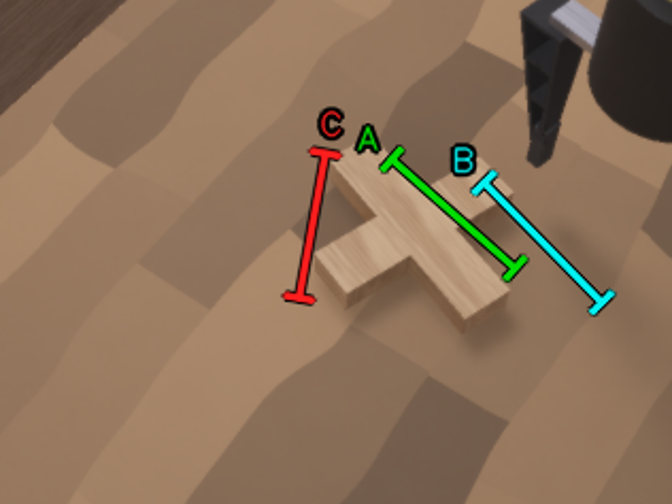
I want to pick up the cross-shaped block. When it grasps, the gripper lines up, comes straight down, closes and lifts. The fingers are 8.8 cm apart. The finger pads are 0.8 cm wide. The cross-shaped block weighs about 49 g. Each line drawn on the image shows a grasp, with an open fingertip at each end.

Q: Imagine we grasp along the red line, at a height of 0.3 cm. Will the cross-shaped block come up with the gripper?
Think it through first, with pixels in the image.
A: Open fingertips: (299, 297) and (325, 153)
Way in: clear.
The fingers overlap it by 1.3 cm from their tips.
They only catch its edge, so the first finger pushes it aside.
Answer: No.
